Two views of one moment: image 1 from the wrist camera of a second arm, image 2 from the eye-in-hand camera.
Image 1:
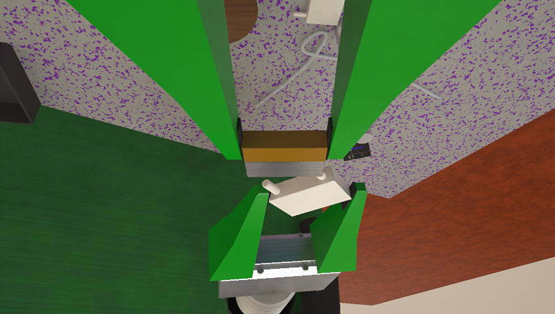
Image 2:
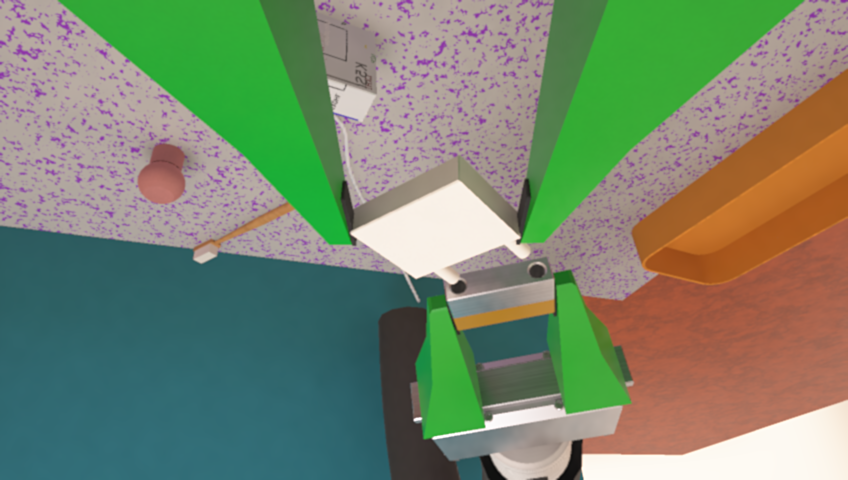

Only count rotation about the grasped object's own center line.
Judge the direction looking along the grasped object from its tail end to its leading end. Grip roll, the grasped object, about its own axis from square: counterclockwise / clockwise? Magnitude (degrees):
Clockwise, 1°

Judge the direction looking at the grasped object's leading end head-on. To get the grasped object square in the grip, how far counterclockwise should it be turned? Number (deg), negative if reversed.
-1
